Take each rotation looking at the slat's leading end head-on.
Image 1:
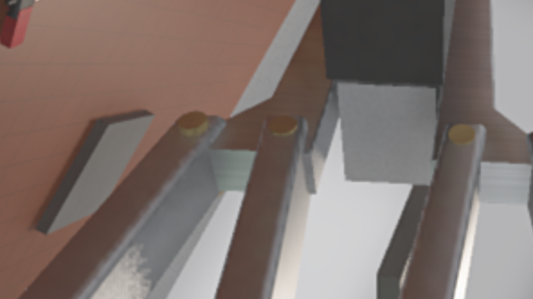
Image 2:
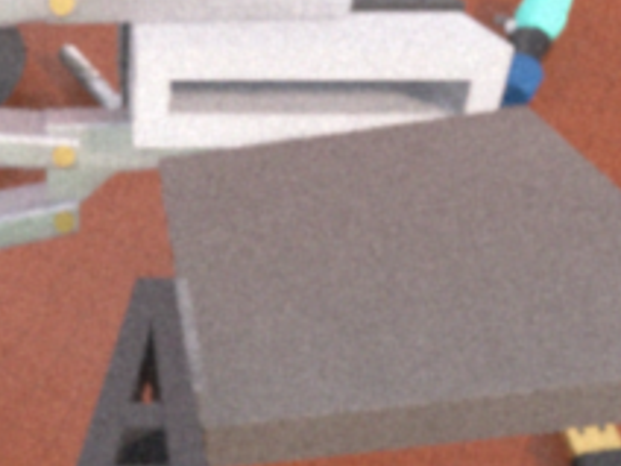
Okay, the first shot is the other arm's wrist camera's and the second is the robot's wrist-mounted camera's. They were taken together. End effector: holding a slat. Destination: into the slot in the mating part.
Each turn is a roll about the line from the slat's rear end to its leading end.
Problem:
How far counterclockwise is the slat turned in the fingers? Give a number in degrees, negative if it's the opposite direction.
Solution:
-9
